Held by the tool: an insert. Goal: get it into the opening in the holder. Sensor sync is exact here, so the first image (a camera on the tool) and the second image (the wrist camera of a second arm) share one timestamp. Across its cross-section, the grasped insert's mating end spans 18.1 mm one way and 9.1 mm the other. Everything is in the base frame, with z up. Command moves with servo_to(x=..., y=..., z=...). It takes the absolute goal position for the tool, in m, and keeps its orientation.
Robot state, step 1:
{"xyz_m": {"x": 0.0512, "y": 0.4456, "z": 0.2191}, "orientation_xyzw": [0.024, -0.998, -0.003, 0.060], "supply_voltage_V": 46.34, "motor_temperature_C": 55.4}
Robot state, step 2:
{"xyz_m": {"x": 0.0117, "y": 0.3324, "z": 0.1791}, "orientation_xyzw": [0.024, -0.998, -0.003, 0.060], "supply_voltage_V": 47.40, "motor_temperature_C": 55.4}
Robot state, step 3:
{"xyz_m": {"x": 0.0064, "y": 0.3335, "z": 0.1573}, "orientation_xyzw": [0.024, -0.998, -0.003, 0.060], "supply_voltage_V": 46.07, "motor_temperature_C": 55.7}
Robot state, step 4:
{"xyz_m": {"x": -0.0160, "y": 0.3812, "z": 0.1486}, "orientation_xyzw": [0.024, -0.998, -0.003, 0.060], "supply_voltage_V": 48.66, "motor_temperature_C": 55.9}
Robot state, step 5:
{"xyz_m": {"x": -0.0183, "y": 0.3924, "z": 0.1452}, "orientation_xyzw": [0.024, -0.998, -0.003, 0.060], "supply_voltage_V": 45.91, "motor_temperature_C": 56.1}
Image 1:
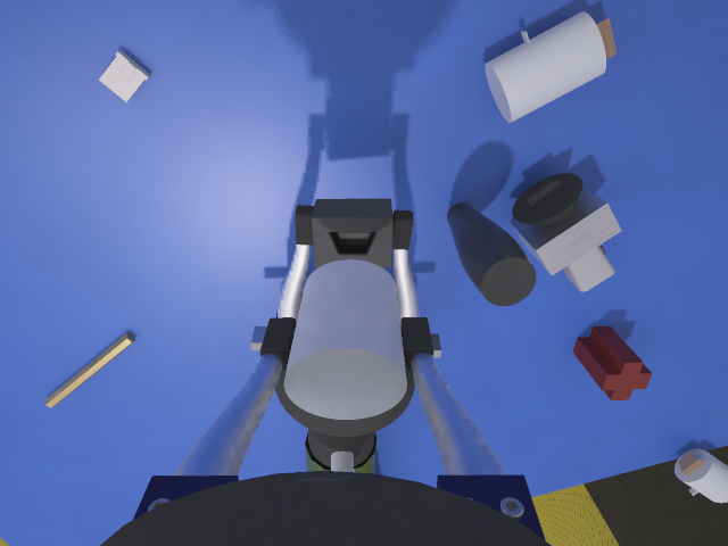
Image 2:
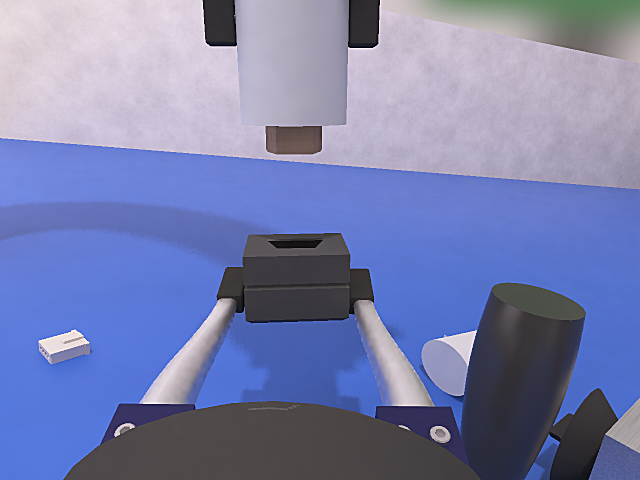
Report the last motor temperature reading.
56.1 C
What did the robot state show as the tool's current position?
{"x": -0.0183, "y": 0.3924, "z": 0.1452}
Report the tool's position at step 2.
{"x": 0.0117, "y": 0.3324, "z": 0.1791}
